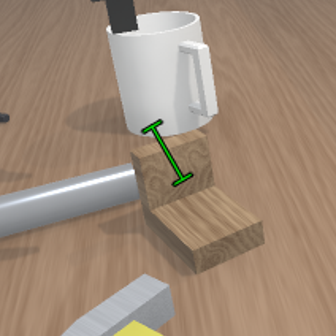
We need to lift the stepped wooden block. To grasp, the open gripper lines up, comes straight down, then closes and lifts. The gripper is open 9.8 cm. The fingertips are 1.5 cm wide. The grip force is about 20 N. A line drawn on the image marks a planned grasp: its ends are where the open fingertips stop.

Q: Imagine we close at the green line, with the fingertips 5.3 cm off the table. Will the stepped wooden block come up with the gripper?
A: Yes
